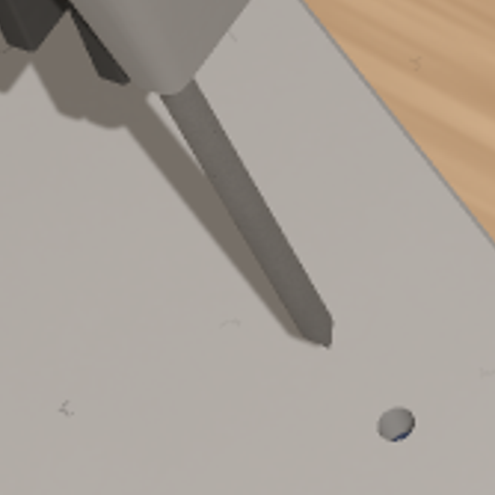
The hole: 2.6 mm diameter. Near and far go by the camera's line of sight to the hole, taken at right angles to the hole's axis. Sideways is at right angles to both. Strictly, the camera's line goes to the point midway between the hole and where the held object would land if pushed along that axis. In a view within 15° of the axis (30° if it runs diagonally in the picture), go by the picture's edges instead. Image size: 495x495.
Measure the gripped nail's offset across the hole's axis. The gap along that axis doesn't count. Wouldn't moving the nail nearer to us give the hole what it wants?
Yes

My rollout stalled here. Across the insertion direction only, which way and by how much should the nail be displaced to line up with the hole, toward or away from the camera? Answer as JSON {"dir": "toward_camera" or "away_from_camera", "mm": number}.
{"dir": "toward_camera", "mm": 3}

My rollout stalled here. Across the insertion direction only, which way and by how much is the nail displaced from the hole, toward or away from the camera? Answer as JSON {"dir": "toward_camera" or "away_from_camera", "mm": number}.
{"dir": "away_from_camera", "mm": 3}

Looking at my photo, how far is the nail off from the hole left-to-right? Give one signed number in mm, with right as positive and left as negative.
-2 mm

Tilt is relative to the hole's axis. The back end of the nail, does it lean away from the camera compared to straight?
No

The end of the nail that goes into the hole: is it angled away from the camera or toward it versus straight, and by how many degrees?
Away from the camera, 6°
